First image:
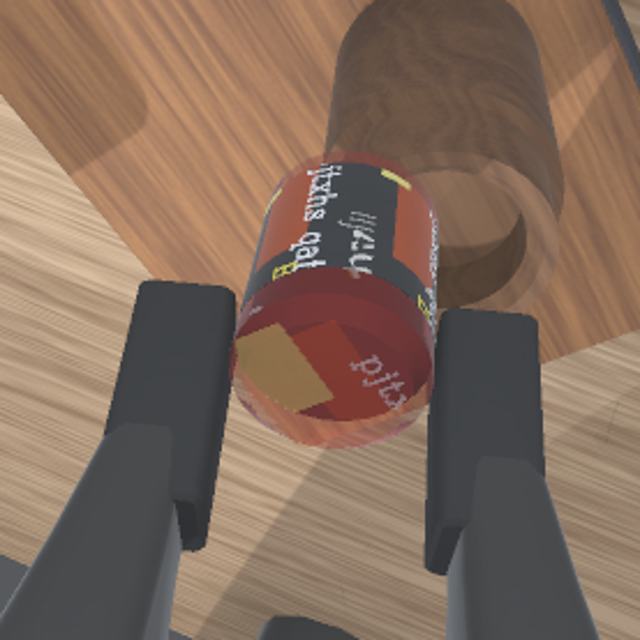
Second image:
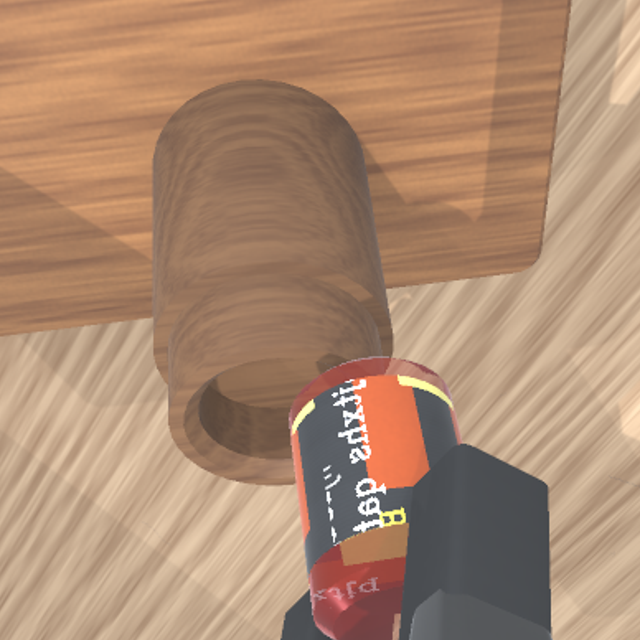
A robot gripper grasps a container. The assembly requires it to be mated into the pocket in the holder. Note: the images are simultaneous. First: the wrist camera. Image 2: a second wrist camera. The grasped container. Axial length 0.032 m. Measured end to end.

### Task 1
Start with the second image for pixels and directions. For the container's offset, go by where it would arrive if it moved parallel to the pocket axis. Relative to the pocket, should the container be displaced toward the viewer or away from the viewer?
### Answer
Away from the viewer
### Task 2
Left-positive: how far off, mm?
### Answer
-11.9 mm
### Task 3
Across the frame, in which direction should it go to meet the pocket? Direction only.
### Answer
left
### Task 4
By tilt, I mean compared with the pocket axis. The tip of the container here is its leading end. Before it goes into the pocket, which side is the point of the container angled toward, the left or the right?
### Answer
It's angled toward the left.
